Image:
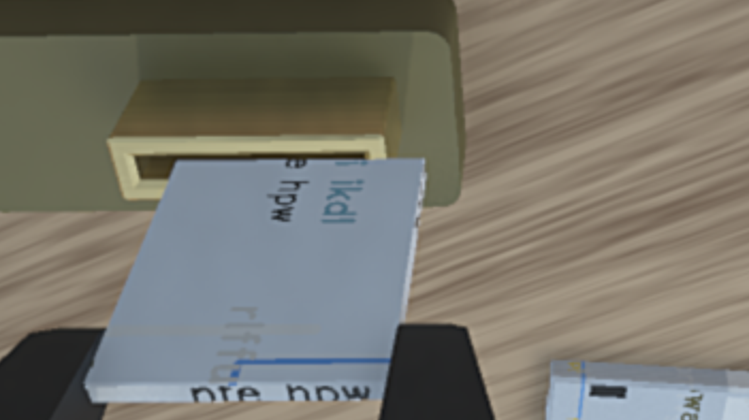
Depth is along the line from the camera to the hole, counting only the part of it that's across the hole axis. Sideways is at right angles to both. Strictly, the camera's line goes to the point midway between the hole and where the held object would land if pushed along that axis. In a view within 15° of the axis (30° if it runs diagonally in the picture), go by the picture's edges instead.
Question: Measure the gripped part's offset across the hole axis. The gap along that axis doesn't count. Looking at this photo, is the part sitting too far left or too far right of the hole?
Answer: It's sitting too far right.
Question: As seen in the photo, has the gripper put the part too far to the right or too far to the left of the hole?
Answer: It has put it too far to the right.
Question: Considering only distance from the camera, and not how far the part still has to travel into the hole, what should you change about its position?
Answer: Move it farther from the camera
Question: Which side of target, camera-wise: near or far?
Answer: Near.
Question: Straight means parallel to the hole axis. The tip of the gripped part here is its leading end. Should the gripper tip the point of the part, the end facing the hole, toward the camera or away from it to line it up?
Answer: Away from it
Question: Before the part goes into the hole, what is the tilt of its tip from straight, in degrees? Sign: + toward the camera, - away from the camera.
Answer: +2.3°
